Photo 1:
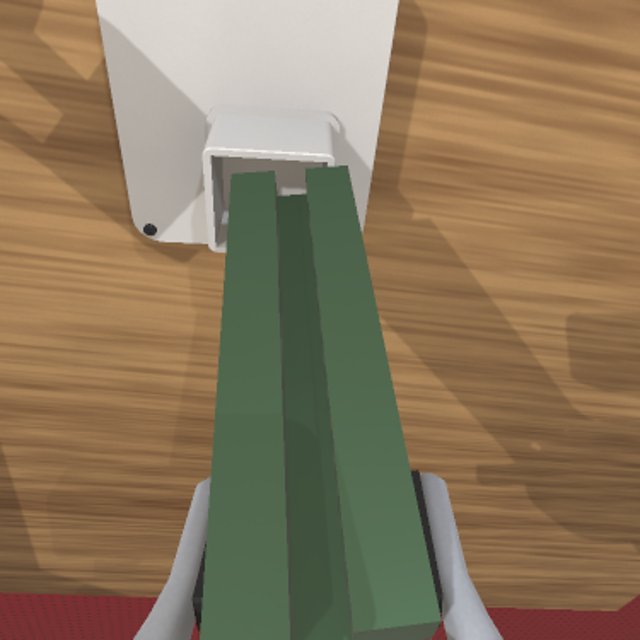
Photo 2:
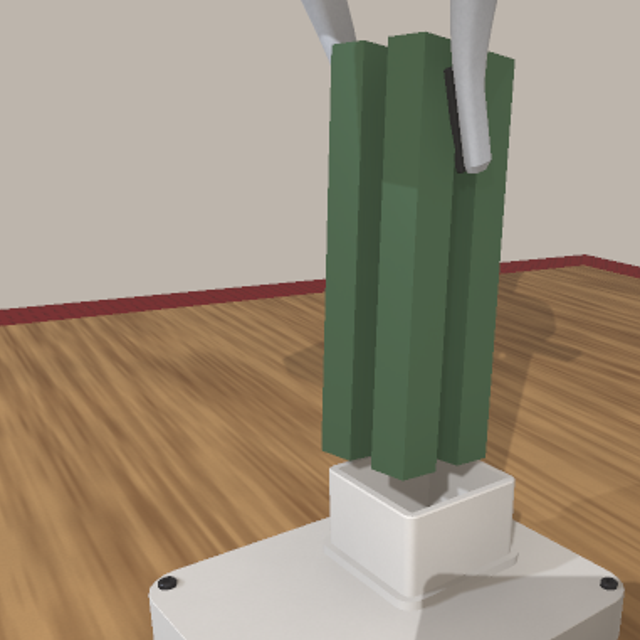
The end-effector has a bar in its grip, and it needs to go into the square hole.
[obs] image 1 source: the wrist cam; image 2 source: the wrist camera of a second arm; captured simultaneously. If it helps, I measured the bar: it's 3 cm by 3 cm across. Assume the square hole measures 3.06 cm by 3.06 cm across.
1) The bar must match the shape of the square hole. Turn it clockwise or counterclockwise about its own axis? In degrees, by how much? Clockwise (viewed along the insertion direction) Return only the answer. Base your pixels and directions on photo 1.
clockwise, 6°

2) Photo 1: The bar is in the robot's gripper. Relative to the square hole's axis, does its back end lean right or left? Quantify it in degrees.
right, 4°

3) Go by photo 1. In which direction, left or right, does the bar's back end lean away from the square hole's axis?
right

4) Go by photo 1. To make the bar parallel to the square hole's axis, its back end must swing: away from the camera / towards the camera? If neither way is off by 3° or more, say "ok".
towards
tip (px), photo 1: (293, 213)
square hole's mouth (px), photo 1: (268, 207)
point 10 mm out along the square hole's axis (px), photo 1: (266, 228)
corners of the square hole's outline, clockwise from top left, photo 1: (210, 155), (327, 162), (319, 251), (215, 247)
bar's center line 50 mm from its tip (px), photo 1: (304, 371)
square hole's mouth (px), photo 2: (421, 473)
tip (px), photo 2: (404, 454)
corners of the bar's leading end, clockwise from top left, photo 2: (321, 450), (404, 432), (485, 457), (403, 480)
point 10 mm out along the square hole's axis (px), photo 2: (422, 436)
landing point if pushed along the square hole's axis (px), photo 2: (403, 464)
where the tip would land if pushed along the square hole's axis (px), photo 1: (293, 207)

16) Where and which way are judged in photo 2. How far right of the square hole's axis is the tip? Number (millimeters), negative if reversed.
-4.6

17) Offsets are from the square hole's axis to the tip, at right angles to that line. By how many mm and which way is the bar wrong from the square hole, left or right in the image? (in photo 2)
4.6 mm left
